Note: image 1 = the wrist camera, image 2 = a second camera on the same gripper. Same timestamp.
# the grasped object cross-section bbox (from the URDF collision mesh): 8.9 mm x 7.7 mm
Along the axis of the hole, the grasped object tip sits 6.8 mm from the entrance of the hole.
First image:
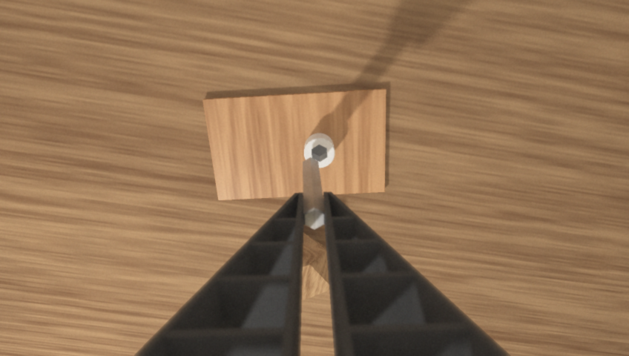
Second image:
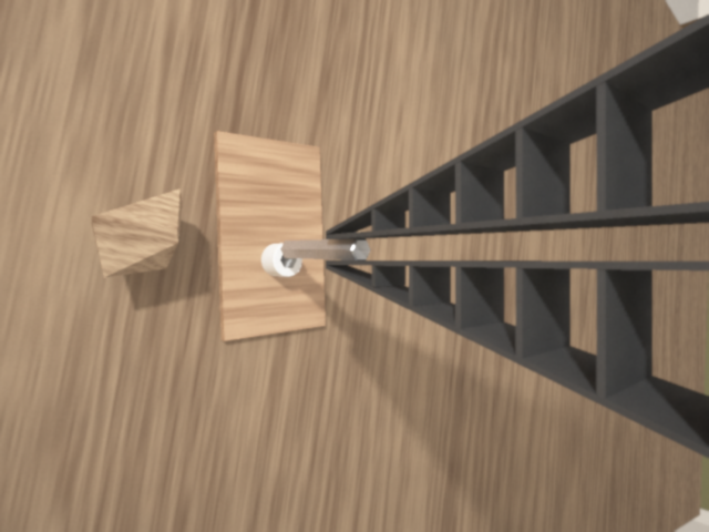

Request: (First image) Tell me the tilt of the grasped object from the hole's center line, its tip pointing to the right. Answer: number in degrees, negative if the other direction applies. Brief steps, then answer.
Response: Tip at [310, 165]
50 mm back along its center line: [314, 214]
If it were straight, that would be at [309, 207]
The difference has a component of 4.6 px to the right
At about 2.78 px/mm, that's 4.6 / 2.78 = 1.7 mm
Its rear end leans asin(1.7 / 50) = 2° that way, so its tip points to the left
So: -2
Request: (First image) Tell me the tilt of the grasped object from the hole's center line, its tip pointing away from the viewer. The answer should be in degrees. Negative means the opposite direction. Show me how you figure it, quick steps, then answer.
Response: Tip at [310, 165]
50 mm back along its center line: [314, 214]
If it were straight, that would be at [309, 207]
The difference has a component of 7.3 px away from the viewer
At about 2.53 px/mm, that's 7.3 / 2.53 = 2.9 mm
Its rear end leans asin(2.9 / 50) = 3° that way, so its tip points toward the viewer
So: -3
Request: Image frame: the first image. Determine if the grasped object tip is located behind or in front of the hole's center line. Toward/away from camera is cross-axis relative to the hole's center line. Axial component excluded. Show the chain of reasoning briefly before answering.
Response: The first image: tip at [310, 165], hole at [319, 153]
The second image: tip at [288, 249], hole at [288, 259]
Let g be the gap along the axis, d the offset away from the first image's camera, and s the offset to the right in the first image
s ≈ -4.6 mm
In the first image it looks 5.7 mm out along the axis: 0.27 g + 0.96 d + 0.05 s = 5.7
In the second image it looks 0.1 mm out along the axis: 0.52 g - 0.85 d - 0.02 s = 0.1
Solving: g = 6.9 mm, d = 4.2 mm
So: Behind
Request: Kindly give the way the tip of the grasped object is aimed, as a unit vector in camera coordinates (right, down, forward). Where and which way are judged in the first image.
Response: [-0.04, -0.39, 0.92]
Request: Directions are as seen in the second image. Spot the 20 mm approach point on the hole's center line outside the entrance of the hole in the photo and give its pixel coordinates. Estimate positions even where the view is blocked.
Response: [312, 259]
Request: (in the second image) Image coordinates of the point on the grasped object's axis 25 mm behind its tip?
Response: [318, 249]
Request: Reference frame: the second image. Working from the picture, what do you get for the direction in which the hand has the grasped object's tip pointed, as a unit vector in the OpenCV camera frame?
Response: [-0.58, -0.02, 0.81]
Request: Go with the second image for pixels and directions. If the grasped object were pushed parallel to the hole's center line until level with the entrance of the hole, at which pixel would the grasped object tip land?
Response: [280, 249]
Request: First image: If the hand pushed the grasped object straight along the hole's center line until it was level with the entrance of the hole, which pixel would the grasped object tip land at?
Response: [310, 161]
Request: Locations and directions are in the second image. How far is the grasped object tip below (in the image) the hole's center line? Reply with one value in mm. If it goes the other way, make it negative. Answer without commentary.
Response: -4.8
